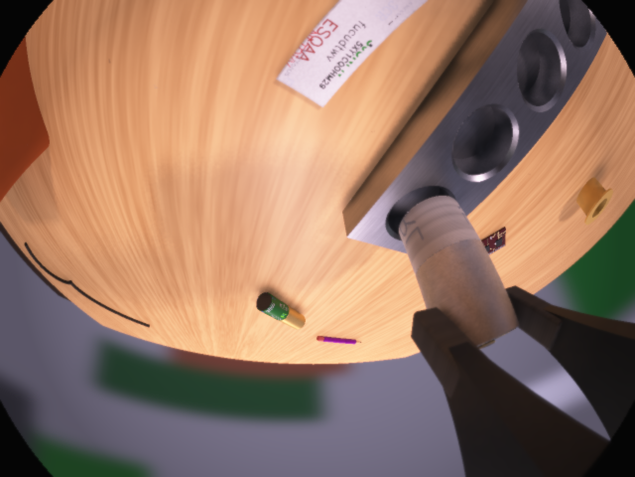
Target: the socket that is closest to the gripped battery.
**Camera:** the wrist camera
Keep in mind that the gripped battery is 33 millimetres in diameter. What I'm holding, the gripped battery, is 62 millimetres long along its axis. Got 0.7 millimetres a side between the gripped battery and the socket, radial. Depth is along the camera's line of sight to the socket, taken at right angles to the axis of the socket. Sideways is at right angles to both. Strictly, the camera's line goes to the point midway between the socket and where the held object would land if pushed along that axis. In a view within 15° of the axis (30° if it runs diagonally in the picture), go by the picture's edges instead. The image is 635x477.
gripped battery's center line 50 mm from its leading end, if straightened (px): (469, 320)
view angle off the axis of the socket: 53°
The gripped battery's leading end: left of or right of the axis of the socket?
right
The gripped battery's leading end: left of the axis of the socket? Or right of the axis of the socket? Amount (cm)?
right, 0.25 cm
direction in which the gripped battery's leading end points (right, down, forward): [-0.10, -0.78, 0.62]
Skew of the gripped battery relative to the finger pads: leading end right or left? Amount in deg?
left, 2°
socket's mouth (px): (422, 216)
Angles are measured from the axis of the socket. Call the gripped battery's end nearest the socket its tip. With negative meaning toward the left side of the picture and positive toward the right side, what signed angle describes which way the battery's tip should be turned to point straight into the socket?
+2°
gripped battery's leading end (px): (429, 220)
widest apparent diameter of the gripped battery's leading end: 66 px
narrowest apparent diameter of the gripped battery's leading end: 38 px
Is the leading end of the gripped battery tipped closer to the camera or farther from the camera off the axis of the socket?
closer
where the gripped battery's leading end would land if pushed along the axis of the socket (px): (427, 216)
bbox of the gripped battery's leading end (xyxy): [398, 195, 458, 242]
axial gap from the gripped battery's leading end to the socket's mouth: 0.32 cm
